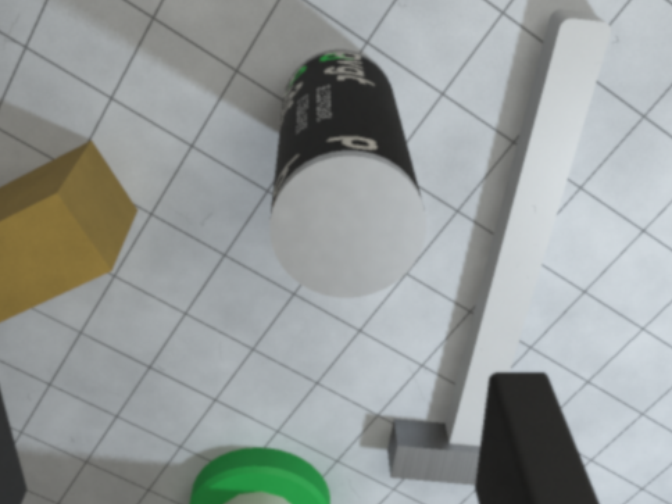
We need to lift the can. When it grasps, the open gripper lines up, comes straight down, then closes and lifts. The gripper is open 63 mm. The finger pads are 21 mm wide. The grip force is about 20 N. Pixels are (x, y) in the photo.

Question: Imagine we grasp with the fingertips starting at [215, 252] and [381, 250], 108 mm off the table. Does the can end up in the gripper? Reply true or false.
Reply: false
